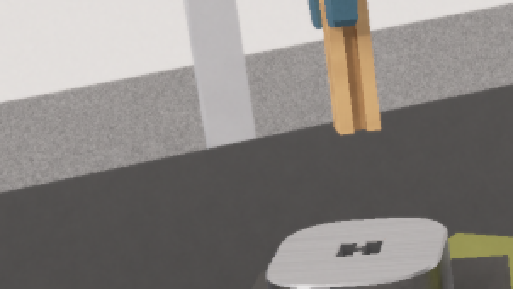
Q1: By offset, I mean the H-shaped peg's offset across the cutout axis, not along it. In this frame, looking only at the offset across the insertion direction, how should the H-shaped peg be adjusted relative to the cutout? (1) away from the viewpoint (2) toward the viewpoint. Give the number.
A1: 1
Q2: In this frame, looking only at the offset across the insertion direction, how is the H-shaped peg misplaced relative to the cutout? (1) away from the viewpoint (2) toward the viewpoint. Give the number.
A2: 2
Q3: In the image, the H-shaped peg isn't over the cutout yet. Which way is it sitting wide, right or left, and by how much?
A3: Right, 2.6 mm
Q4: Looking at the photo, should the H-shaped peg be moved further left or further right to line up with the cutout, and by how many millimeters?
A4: Further left, 2.6 mm
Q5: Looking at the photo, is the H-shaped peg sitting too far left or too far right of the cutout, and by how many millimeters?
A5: Too far right, 2.6 mm
